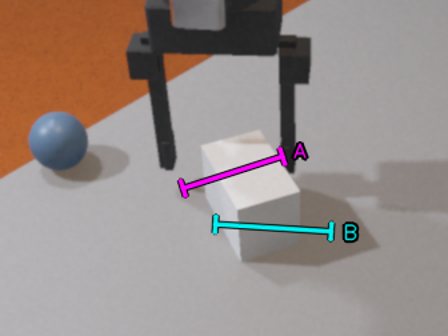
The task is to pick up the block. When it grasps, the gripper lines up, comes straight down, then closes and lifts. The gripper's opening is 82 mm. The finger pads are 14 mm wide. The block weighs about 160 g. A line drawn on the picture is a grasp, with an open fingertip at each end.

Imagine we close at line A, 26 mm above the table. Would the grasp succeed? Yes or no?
Yes
